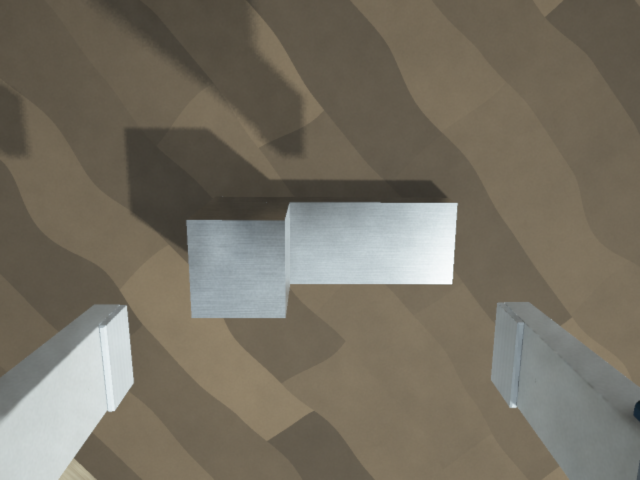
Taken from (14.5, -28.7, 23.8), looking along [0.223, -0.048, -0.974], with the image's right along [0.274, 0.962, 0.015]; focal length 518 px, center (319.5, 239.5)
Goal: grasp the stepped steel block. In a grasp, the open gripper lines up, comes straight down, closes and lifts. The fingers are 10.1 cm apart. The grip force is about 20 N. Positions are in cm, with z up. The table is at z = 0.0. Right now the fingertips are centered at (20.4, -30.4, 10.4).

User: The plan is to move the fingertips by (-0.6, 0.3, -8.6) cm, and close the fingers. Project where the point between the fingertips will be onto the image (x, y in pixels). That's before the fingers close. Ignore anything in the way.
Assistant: (314, 245)

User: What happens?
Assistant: It's held firmly, and lifts cleanly.
